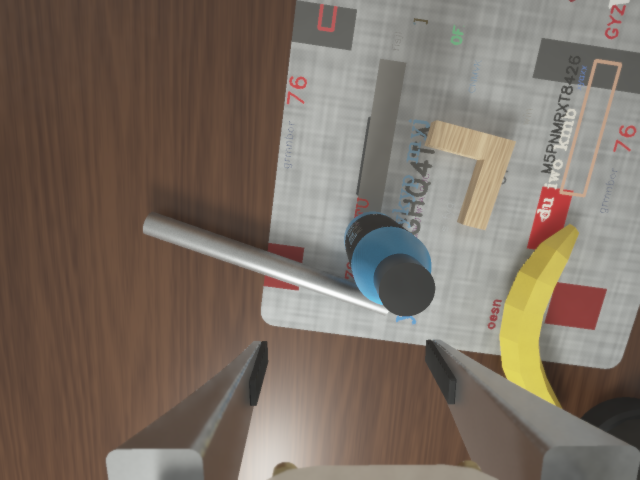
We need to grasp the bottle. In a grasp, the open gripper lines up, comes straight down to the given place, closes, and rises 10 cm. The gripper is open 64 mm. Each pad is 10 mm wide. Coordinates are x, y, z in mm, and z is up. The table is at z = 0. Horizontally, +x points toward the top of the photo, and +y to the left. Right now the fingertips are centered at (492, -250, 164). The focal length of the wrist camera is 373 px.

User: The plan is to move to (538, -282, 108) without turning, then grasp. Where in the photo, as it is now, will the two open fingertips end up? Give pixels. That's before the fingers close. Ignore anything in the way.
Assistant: (341, 220) and (462, 219)

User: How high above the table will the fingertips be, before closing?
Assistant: 108 mm

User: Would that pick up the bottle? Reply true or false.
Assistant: false
